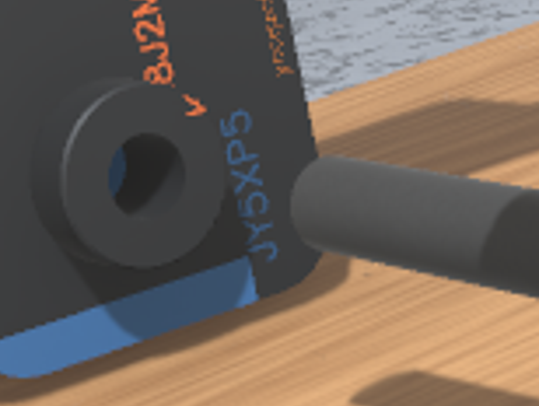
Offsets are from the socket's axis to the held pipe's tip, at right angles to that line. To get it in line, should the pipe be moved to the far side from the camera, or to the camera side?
To the far side from the camera, 3.4 mm.

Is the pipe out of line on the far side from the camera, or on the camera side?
On the camera side, 3.4 mm.

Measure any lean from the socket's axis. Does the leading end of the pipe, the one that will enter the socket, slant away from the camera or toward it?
toward
